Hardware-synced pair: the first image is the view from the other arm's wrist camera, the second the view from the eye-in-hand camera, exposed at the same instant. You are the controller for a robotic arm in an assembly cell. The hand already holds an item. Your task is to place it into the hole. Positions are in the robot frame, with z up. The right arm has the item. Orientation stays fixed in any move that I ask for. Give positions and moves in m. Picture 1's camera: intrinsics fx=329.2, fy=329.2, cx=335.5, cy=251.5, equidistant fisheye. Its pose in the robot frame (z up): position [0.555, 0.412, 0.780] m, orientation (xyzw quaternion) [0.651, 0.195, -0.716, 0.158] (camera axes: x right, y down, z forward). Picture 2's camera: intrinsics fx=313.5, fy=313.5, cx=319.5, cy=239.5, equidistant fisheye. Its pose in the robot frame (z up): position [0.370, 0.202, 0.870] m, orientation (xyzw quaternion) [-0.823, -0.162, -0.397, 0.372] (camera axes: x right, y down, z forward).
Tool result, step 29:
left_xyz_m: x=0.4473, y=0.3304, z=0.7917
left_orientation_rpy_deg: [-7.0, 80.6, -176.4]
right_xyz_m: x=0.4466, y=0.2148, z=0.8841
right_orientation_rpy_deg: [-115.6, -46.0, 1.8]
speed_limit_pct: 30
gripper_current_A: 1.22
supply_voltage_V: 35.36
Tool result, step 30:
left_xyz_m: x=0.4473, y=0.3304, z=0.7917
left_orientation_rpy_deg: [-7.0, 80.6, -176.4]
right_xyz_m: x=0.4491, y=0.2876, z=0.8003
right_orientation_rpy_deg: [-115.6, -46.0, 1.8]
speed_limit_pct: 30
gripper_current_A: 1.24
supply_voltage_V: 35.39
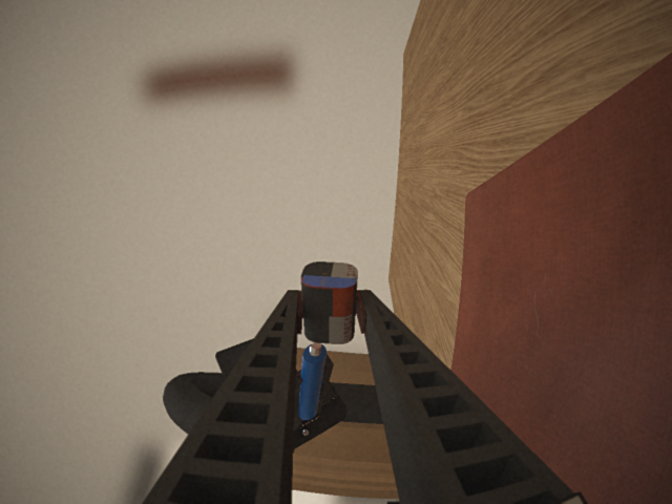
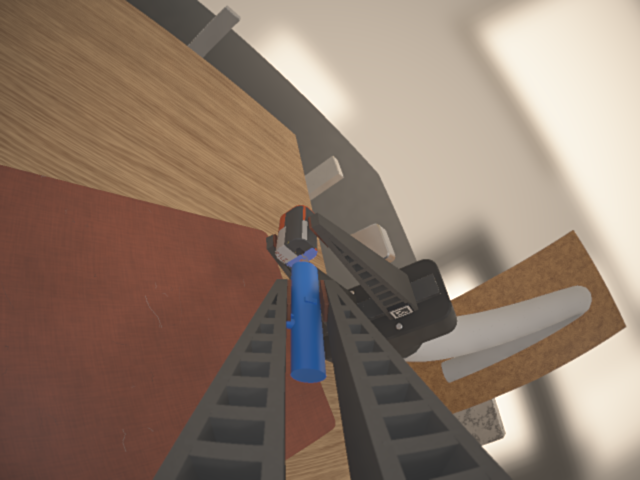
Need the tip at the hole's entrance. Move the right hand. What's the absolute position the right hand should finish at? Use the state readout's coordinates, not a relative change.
x=0.4497, y=0.2978, z=0.7969
